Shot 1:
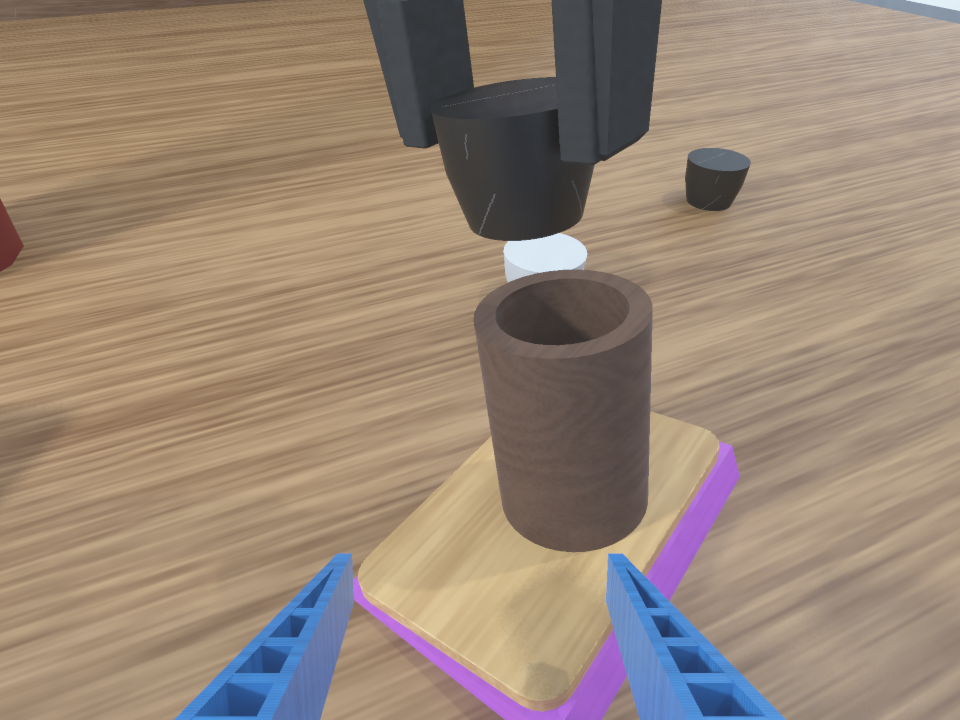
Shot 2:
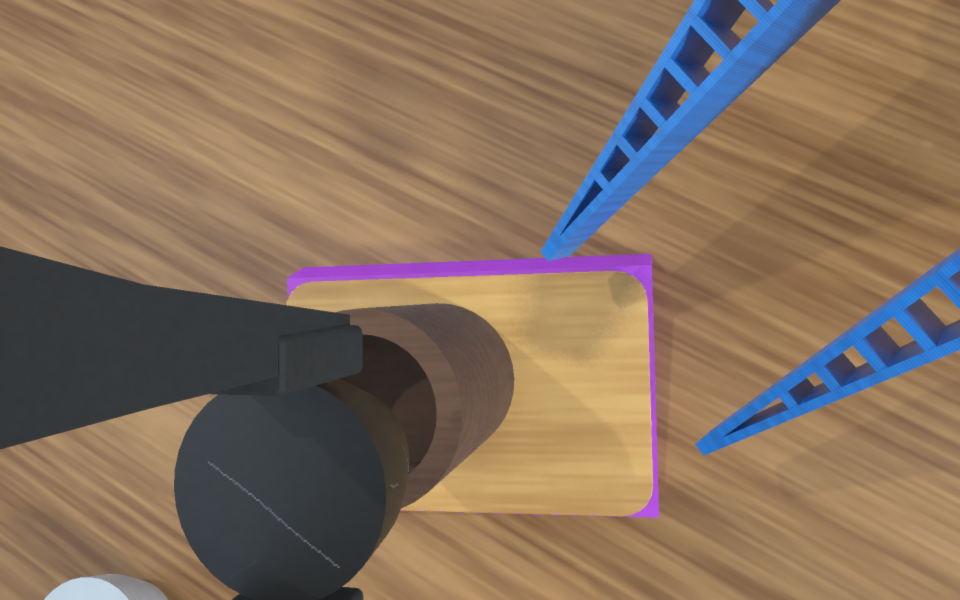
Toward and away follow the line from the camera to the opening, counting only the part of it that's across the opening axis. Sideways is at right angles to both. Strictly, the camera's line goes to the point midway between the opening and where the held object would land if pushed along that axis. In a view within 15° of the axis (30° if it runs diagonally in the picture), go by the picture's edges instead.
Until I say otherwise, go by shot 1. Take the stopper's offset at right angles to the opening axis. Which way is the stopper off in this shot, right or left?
It's off to the left.

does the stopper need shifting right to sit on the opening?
yes

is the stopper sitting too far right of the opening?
no

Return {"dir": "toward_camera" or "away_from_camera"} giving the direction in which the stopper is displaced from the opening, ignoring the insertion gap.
{"dir": "toward_camera"}

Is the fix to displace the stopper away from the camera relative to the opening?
Yes
